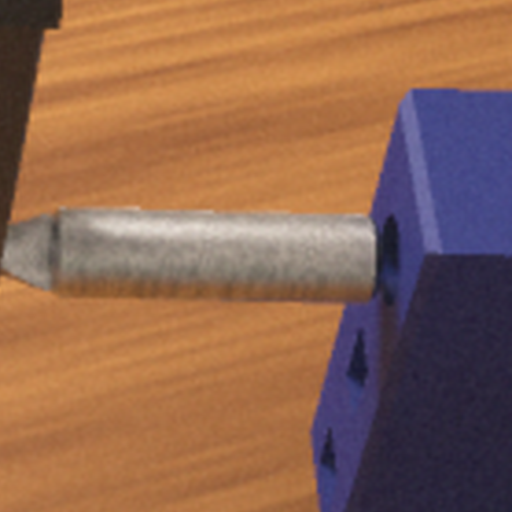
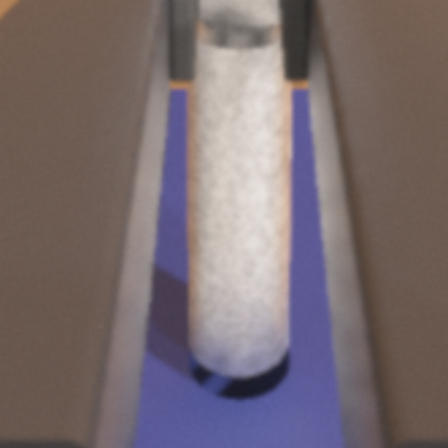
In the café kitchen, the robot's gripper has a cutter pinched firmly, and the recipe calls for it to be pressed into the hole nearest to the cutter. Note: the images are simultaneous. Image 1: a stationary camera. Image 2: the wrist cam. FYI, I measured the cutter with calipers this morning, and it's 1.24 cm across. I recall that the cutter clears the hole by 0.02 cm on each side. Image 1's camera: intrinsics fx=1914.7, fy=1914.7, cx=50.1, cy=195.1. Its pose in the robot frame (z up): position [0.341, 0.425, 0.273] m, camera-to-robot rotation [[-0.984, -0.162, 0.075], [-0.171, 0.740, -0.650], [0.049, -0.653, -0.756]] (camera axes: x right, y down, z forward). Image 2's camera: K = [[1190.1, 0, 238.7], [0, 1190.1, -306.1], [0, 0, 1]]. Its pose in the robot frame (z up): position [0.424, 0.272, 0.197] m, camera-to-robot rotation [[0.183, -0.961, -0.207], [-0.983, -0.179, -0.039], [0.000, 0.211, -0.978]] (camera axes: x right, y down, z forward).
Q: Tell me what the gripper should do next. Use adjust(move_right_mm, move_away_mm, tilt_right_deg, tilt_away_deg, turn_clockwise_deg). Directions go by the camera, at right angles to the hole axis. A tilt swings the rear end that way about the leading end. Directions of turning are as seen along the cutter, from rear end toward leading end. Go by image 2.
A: adjust(0.1, 0.2, 0, 0, 0)

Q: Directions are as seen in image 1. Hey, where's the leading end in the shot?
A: (375, 259)

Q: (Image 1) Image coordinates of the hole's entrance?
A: (389, 260)

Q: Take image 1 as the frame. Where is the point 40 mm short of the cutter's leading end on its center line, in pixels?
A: (85, 252)

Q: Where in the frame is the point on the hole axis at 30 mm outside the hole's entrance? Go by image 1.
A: (173, 255)

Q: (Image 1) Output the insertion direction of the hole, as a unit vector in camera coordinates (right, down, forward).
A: [1.00, 0.02, 0.05]

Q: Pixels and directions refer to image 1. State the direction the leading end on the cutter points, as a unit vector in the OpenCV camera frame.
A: [1.00, 0.03, 0.04]

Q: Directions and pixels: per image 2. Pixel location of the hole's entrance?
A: (239, 359)

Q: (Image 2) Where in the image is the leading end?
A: (238, 346)

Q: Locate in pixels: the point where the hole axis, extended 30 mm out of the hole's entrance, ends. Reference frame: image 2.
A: (239, 144)

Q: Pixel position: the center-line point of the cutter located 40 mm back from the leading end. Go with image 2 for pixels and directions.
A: (239, 52)

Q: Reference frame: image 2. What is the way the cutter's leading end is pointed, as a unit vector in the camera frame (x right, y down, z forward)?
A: [0.00, 0.98, 0.21]

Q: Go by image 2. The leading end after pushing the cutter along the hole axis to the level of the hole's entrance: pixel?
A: (238, 361)

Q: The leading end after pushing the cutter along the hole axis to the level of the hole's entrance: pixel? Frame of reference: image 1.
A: (390, 260)

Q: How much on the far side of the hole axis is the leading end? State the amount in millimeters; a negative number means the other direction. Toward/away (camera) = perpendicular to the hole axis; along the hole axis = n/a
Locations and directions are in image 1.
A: -0.2
